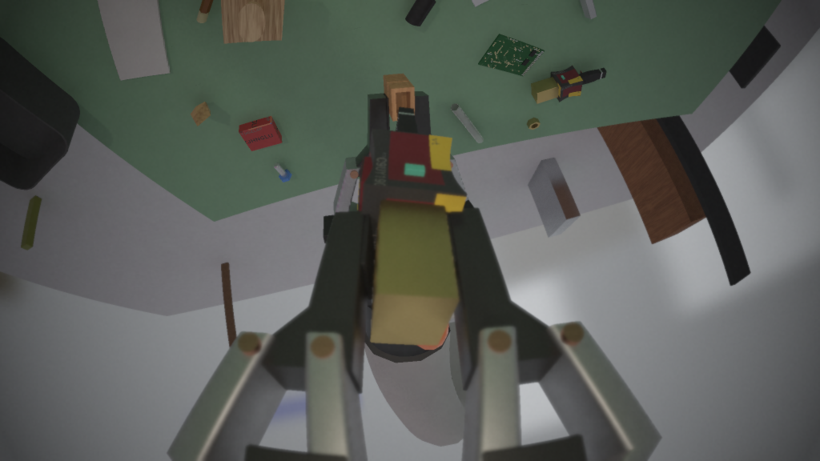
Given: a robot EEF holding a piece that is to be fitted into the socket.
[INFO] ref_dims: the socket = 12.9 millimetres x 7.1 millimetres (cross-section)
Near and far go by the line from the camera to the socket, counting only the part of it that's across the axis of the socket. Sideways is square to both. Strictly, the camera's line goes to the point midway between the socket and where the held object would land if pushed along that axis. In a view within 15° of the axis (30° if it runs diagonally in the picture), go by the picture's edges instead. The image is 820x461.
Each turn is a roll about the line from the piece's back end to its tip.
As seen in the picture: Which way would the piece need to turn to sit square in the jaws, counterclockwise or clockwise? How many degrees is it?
Counterclockwise, 9.2°
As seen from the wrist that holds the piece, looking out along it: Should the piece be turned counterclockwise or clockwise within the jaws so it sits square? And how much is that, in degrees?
Counterclockwise, 9.2°
